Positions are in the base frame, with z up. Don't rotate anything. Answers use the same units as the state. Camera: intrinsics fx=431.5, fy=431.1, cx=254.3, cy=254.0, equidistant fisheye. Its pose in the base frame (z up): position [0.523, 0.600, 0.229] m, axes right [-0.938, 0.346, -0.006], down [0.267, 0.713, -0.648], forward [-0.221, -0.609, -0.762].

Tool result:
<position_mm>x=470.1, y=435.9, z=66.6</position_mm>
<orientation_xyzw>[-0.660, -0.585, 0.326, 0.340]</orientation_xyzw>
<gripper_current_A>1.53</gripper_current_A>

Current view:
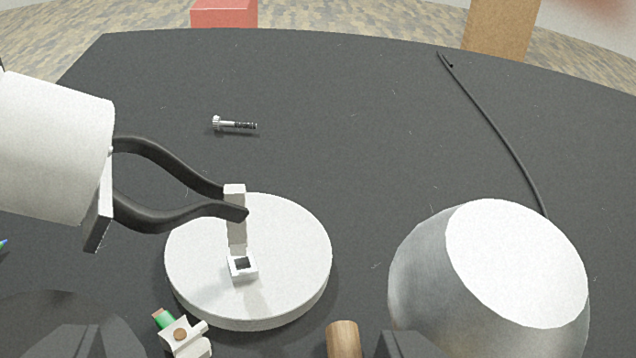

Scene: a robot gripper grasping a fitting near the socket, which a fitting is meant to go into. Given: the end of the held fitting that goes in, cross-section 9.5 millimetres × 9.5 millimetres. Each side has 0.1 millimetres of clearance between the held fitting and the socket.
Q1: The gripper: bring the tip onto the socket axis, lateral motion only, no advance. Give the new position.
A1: x=468.3, y=436.2, z=66.6
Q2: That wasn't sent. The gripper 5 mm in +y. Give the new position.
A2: x=470.1, y=440.9, z=66.6
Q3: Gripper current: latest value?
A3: 1.53 A
